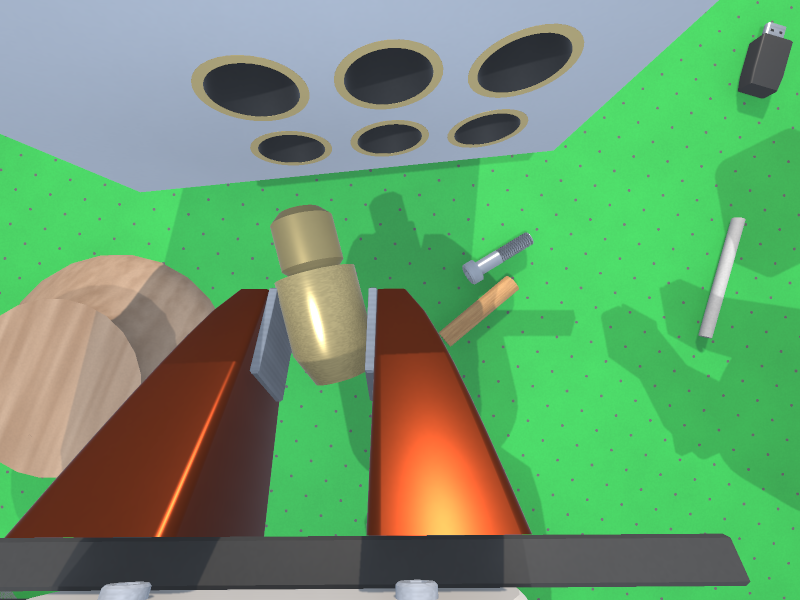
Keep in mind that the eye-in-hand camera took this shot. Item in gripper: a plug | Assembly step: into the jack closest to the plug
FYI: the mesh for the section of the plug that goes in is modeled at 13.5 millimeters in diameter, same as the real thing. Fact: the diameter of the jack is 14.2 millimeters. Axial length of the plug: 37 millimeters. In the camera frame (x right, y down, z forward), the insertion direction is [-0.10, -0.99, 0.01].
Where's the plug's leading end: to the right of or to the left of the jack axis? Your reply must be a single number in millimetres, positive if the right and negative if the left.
0.2
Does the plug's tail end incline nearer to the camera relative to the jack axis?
Yes
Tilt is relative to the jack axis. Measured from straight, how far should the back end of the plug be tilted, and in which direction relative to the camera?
2°, away from the camera
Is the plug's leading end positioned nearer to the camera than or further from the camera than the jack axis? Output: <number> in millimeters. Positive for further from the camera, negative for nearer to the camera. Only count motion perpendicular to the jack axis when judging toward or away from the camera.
-0.3
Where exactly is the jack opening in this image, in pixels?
(292, 149)
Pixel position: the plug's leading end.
(299, 212)
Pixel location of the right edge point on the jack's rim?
(325, 149)
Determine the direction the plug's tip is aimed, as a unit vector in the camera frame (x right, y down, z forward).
[-0.25, -0.97, 0.02]
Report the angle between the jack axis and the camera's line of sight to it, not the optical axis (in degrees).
66
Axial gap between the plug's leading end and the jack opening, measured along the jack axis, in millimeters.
13.9 mm
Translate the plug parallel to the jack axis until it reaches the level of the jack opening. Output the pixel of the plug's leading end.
(293, 149)
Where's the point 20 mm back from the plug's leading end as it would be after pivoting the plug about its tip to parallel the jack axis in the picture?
(308, 303)
